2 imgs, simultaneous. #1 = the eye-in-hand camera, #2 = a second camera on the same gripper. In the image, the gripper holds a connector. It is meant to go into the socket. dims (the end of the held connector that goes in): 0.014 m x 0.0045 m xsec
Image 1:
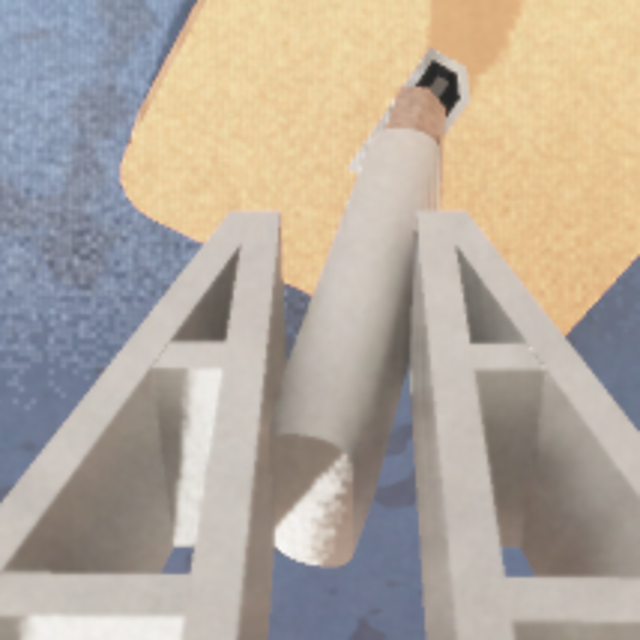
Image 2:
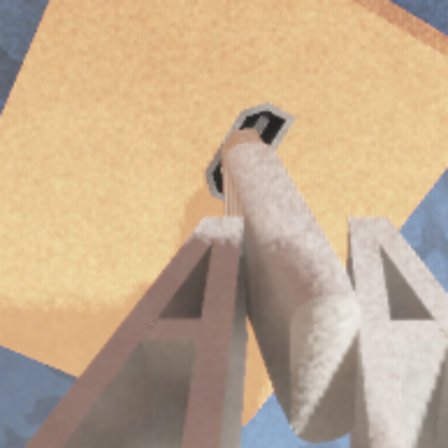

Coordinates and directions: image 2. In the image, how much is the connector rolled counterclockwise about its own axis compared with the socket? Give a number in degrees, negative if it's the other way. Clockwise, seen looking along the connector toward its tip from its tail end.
30

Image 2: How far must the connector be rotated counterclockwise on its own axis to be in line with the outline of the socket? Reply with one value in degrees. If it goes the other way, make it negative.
-30

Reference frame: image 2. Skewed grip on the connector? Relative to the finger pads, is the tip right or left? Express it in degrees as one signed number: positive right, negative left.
-13

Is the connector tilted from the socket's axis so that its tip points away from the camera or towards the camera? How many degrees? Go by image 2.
away, 8 degrees

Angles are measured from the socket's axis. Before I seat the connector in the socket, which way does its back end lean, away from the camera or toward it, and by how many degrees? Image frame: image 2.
Toward the camera, by 8 degrees.

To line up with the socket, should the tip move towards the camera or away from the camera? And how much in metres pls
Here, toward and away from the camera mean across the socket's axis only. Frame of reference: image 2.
towards, 0.0008 m

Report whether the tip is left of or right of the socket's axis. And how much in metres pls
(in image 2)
left, 0.0003 m

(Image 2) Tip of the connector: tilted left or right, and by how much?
Left by 12°

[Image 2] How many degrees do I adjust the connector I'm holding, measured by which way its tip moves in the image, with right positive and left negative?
12°

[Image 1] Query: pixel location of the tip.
(421, 145)

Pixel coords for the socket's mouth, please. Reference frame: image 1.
(414, 124)

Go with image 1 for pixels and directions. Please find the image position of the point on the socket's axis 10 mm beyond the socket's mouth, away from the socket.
(419, 172)

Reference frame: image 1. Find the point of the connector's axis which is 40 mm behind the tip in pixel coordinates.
(327, 447)

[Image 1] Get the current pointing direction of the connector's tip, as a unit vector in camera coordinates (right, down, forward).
[0.24, -0.66, 0.71]

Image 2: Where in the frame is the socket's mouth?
(244, 153)

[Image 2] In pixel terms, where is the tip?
(239, 180)

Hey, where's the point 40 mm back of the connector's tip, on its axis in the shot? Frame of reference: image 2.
(311, 340)

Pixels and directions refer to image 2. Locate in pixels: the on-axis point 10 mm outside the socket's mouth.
(241, 189)

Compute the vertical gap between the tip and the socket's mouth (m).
0.0061 m

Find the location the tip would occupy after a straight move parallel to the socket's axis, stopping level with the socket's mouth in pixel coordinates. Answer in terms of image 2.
(241, 158)

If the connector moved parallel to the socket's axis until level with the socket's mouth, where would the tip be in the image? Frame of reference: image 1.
(418, 117)

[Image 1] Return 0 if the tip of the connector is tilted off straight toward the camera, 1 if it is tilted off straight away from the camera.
0

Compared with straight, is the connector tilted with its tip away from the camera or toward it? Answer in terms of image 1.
It's tilted with its tip toward the camera.
